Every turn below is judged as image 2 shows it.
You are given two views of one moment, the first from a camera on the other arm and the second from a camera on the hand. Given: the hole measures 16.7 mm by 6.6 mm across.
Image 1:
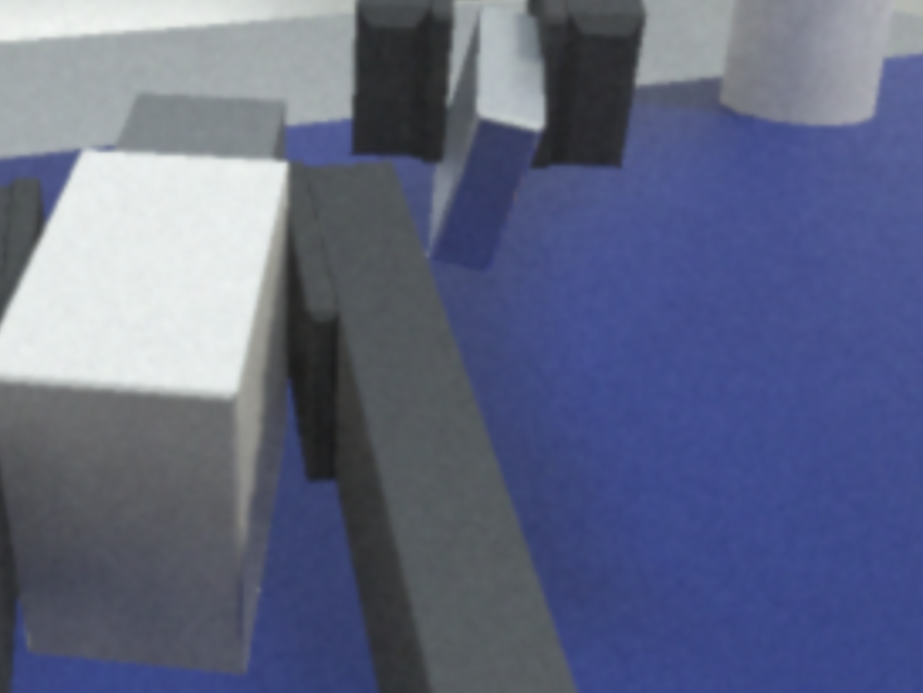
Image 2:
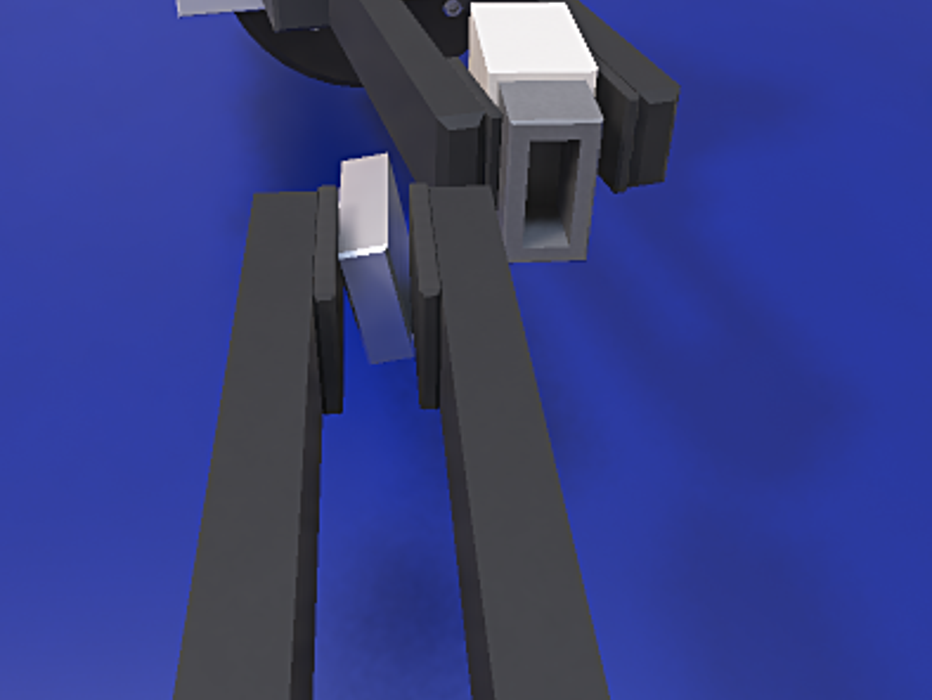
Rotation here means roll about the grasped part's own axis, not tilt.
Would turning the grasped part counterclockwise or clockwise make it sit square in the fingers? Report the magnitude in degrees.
clockwise, 11.3°

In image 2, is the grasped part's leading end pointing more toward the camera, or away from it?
away
